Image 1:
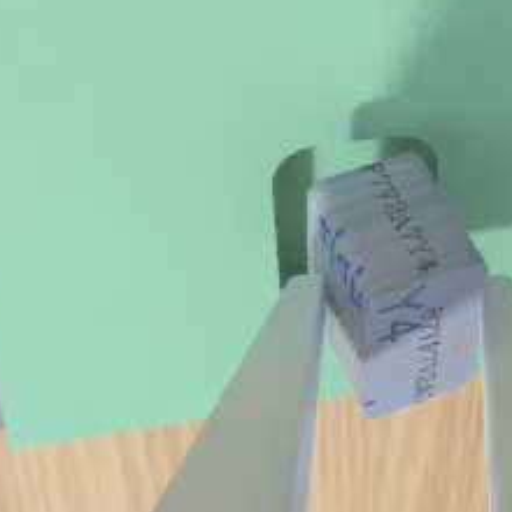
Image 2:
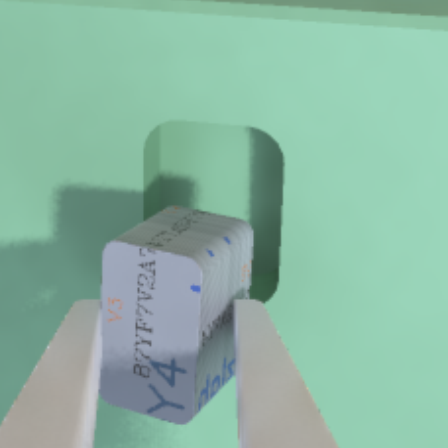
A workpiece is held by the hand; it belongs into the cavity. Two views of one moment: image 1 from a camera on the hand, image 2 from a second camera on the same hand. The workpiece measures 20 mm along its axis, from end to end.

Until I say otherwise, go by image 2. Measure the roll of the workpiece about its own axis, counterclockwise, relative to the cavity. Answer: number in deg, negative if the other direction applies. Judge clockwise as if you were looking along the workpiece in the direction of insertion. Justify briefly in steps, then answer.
Across its leading end, its midline runs from (159, 277) to (249, 299)
Matched to the cavity, that would run from (159, 277) to (249, 299)
So it's rolled about 0°
Answer: 0

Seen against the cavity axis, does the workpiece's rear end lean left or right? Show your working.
Leading end at (203, 288)
20 mm back along its center line: (148, 332)
If it were straight, that would be at (177, 354)
The difference has a component of 34.5 px left
At about 6.62 px/mm, that's 34.5 / 6.62 = 5.2 mm
Its rear end leans asin(5.2 / 20) = 15° that way, so its leading end points right
Answer: Left

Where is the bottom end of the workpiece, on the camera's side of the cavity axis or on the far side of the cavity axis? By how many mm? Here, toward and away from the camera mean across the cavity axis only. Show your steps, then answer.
Image 2: leading end at (203, 288), cavity at (211, 216)
Image 1: leading end at (363, 231), cavity at (357, 231)
Let g be the gap along the axis, d the offset away from image 2's camera, and s the offset to the right in image 2
s ≈ 3.4 mm
In image 2 it looks 11.6 mm out along the axis: 0.47 g + 0.88 d - 0.02 s = 11.6
In image 1 it looks 0.1 mm out along the axis: 0.69 g - 0.64 d - 0.34 s = 0.1
Solving: g = 9.4 mm, d = 8.2 mm
Answer: 8.2 mm to the far side

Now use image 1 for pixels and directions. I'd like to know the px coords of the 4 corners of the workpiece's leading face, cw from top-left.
(306, 182), (422, 147), (412, 273), (308, 308)

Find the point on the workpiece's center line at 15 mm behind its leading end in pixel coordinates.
(407, 312)

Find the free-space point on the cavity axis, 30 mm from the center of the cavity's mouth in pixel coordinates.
(394, 386)

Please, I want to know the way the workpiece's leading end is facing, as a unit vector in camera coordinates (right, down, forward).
[-0.42, -0.62, 0.66]

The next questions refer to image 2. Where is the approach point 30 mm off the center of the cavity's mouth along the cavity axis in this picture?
(172, 304)

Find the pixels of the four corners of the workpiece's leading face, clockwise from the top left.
(163, 202), (255, 221), (243, 374), (155, 350)

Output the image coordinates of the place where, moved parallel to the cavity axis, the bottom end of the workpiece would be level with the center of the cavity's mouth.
(213, 261)

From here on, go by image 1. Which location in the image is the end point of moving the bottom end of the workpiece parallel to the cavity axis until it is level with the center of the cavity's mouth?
(352, 187)
